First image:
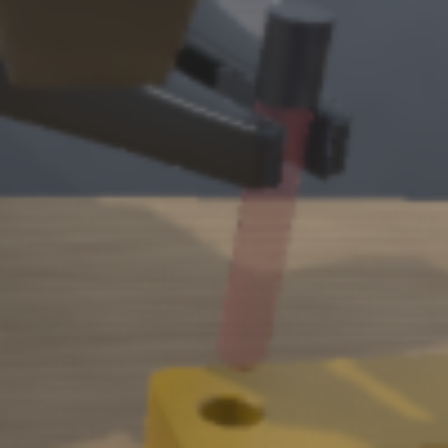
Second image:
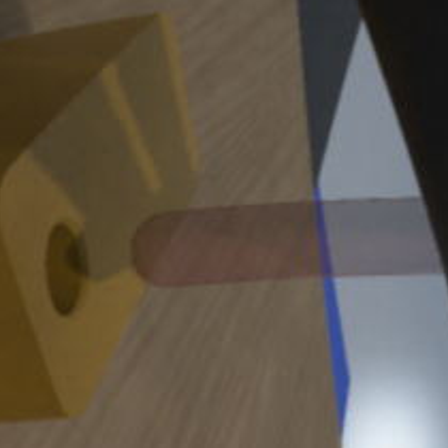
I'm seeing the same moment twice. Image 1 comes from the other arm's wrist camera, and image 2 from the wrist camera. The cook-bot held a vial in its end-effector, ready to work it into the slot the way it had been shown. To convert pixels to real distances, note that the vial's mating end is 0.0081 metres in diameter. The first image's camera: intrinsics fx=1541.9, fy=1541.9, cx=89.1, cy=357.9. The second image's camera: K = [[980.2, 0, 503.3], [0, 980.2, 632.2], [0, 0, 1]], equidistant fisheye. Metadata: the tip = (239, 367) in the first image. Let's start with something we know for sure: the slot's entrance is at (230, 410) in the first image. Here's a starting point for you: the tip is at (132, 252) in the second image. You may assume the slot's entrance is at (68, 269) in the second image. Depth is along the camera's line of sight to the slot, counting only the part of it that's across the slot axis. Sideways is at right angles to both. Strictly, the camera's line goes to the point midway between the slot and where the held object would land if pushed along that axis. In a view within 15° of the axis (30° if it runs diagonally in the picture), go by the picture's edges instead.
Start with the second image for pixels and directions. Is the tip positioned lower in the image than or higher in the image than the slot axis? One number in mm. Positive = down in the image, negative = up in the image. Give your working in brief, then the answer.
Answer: Tip at (132, 252), slot at (68, 269)
Gap along the axis ≈ 7.5 mm
Pushed straight in, it lands at (69, 259)
Its miss has a component of 9.2 px up in the image
Scale that way ≈ 9.13 px/mm
Offset = 9.2 / 9.13 = 1.0 mm
Answer: -1.0

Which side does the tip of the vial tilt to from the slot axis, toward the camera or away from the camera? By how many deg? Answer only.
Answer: Toward, 3°

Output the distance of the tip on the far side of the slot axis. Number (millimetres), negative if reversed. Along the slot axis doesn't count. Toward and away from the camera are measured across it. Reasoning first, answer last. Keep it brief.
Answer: The second image: tip at (132, 252), slot at (68, 269)
The first image: tip at (239, 367), slot at (230, 410)
Let g be the gap along the axis, d the offset away from the second image's camera, and s the offset downward in the second image
s ≈ -1.0 mm
In the second image it looks 7.0 mm out along the axis: 0.91 g + 0.42 d = 7.0
In the first image it looks 0.6 mm across the axis (right is positive): 0.99 d - 0.16 s = 0.6
Solving: g = 7.5 mm, d = 0.4 mm
Answer: 0.4
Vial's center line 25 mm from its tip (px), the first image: (264, 226)
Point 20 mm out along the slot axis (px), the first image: (242, 299)
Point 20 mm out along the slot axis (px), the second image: (245, 252)
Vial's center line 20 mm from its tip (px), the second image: (319, 239)
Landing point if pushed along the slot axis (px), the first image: (234, 408)

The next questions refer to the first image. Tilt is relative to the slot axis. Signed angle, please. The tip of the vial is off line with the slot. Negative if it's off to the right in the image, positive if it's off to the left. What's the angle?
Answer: 3°

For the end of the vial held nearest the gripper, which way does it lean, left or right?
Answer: right
